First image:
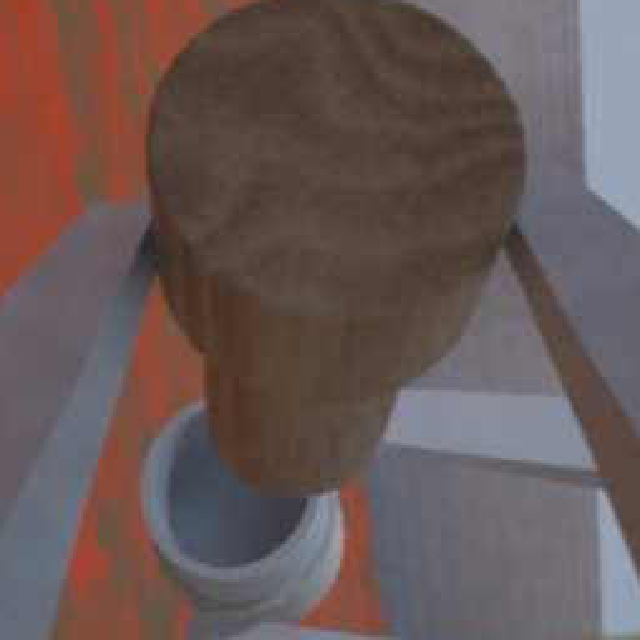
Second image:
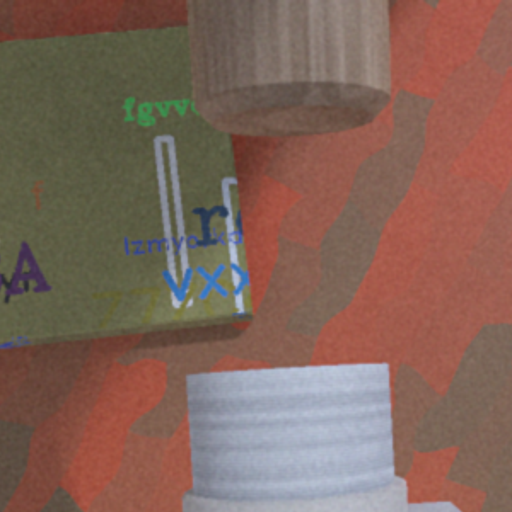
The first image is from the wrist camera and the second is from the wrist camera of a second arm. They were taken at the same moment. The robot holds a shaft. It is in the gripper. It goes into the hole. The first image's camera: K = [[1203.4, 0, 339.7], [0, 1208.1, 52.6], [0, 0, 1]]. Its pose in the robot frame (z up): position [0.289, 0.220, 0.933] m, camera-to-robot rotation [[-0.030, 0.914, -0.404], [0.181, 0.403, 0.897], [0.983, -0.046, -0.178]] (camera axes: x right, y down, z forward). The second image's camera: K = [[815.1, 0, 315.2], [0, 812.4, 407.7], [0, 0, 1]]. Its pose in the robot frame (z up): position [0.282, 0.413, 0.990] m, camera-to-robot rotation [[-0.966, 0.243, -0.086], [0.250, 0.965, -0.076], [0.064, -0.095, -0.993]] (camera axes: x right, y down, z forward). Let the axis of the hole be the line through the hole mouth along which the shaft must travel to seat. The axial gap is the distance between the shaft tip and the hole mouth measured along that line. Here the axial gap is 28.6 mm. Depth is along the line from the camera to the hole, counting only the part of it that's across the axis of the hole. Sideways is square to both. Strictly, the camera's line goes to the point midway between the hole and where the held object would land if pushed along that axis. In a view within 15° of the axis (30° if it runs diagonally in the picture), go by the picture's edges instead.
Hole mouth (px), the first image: (231, 481)
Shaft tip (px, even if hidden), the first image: (296, 407)
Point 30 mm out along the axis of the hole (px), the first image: (201, 415)
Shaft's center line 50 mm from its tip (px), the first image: (323, 233)
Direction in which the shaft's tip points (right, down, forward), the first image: [-0.08, 0.56, 0.82]
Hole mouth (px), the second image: (287, 369)
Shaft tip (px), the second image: (293, 122)
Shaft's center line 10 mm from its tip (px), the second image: (289, 31)
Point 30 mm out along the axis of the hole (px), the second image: (274, 140)
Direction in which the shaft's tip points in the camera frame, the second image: [0.05, 0.99, 0.16]
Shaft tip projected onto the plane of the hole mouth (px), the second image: (307, 367)
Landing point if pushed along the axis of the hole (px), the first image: (312, 472)

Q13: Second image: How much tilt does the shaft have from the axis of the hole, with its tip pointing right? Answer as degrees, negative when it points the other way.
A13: 0

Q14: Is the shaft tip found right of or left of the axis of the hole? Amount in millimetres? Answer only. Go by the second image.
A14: Right, 2.5 mm

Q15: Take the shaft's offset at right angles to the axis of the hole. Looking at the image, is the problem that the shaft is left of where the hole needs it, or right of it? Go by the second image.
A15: It's right of it.

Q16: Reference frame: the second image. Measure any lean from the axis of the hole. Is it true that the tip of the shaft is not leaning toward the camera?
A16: Yes

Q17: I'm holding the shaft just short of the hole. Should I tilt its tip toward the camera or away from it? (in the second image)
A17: Toward the camera.

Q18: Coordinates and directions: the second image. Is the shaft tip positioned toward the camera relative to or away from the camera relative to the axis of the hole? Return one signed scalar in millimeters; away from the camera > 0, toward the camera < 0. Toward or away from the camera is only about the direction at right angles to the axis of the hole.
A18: -11.5
